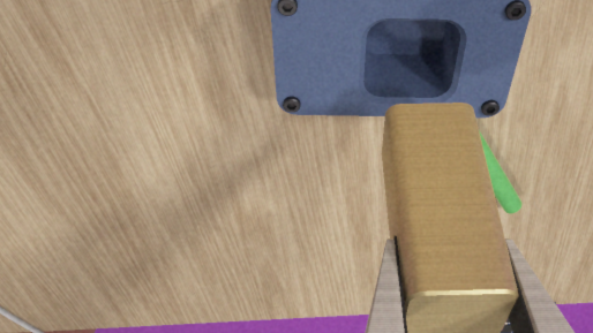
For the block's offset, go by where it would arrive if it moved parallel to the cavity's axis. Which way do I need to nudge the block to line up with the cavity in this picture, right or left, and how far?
Left, 1.5 mm
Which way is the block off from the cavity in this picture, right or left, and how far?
Right, 1.5 mm
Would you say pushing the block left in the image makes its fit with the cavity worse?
No
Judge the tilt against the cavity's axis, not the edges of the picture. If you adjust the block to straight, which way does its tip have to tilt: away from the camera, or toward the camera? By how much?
Away from the camera, 5.8 degrees
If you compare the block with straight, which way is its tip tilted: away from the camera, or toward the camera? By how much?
Toward the camera, 5.8 degrees
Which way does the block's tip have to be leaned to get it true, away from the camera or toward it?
Away
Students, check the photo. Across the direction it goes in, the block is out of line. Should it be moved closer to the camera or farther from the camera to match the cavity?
Closer
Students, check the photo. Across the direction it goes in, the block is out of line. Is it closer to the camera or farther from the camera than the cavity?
Farther
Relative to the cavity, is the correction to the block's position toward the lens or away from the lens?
Toward the lens
